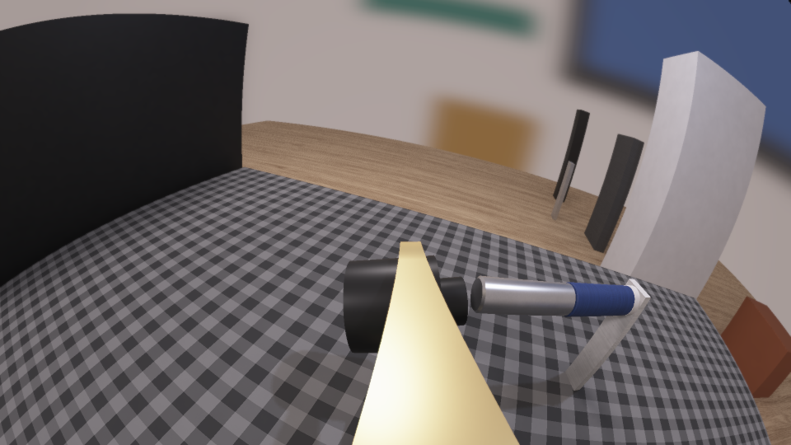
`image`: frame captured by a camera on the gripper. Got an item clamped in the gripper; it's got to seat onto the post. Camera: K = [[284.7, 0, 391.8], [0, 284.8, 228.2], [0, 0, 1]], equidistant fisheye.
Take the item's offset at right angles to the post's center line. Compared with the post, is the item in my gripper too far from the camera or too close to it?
It's too far from the camera.
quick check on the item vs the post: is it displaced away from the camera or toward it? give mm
away from the camera, 6.5 mm
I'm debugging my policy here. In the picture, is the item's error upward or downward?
Downward
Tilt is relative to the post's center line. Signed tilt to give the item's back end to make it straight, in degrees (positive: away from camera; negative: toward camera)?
-7°
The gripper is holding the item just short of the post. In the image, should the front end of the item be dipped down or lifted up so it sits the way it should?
down
